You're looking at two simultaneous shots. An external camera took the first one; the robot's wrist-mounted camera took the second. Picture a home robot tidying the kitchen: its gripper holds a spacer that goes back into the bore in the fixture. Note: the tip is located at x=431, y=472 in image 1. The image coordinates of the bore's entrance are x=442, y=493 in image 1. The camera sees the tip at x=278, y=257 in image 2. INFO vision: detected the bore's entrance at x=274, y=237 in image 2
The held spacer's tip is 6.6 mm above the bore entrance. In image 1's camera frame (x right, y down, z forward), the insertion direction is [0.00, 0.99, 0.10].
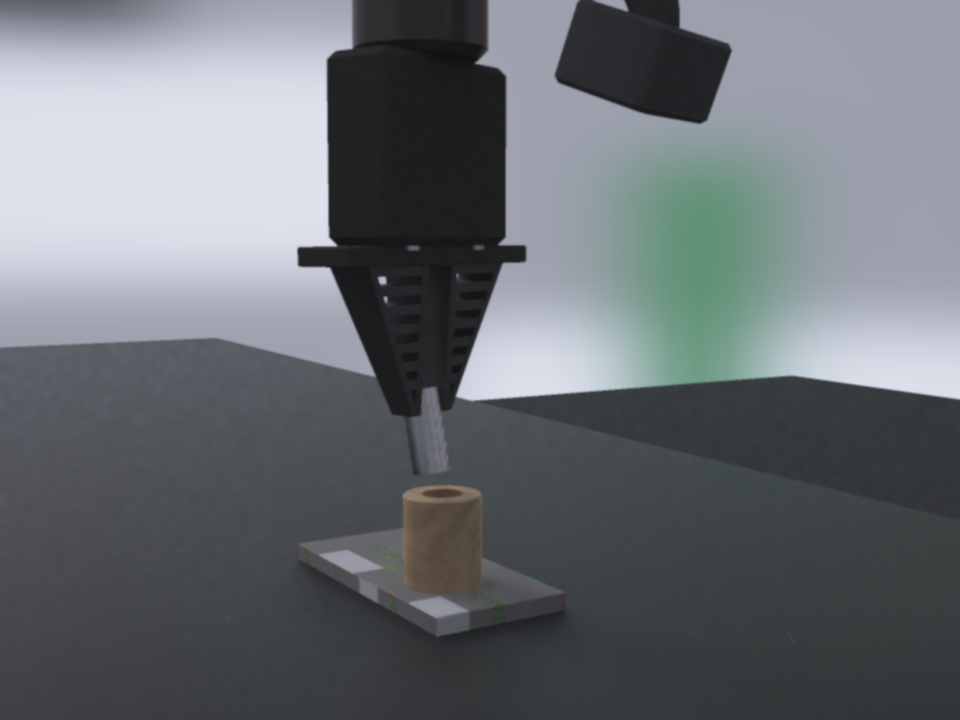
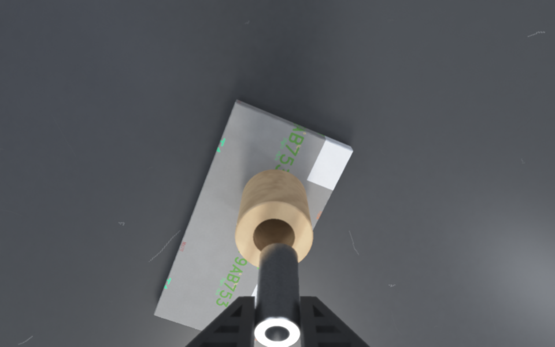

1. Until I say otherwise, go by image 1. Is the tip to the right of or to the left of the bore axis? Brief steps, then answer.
Tip at x=431, y=472, bore at x=442, y=493
Gap along the axis ≈ 6.6 mm
Pushed straight in, it lands at x=431, y=492
Its miss has a component of 11.2 px to the left
Scale that way ≈ 3.13 px/mm
Offset = 11.2 / 3.13 = 3.6 mm
=> Left
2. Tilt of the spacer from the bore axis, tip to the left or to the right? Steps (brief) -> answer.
Tip at x=431, y=472
20 mm back along its center line: x=421, y=410
If it were straight, that would be at x=430, y=410
The difference has a component of 9.2 px to the left
At about 3.14 px/mm, that's 9.2 / 3.14 = 2.9 mm
Its rear end leans asin(2.9 / 20) = 8° that way, so its tip points to the right
=> Right
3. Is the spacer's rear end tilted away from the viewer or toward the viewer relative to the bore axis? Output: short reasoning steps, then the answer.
Tip at x=431, y=472
20 mm back along its center line: x=421, y=410
If it were straight, that would be at x=430, y=410
The difference has a component of 1.2 px away from the viewer
At about 0.46 px/mm, that's 1.2 / 0.46 = 2.6 mm
Its rear end leans asin(2.6 / 20) = 7° that way, so its tip points toward the viewer
=> Away
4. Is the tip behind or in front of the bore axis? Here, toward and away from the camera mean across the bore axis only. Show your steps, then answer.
Image 1: tip at x=431, y=472, bore at x=442, y=493
Image 2: tip at x=278, y=257, bore at x=274, y=237
Let g be the gap along the axis, d the offset away from image 1's camera, and s the offset to the right in image 1
s ≈ -3.6 mm
In image 1 it looks 6.6 mm out along the axis: 0.98 g + 0.21 d = 6.6
In image 2 it looks 1.5 mm across the axis (right is positive): -0.79 d - 0.61 s = 1.5
Solving: g = 6.5 mm, d = 0.9 mm
=> Behind
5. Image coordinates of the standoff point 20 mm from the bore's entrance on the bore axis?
x=442, y=431
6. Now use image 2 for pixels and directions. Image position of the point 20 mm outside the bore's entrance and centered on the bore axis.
x=273, y=273
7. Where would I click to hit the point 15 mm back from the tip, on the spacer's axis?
x=277, y=296
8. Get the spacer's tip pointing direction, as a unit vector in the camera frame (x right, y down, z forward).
[0.02, -0.53, 0.85]
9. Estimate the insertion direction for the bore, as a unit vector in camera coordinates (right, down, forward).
[0.00, -0.35, 0.94]
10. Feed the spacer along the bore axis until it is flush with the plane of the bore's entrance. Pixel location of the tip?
x=278, y=246
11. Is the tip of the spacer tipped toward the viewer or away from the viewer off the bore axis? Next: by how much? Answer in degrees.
11 deg toward
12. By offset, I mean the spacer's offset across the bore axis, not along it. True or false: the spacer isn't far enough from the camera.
False
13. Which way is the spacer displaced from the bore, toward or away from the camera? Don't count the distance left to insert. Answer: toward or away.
away
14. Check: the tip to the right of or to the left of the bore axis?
Right
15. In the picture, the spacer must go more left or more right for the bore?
More left
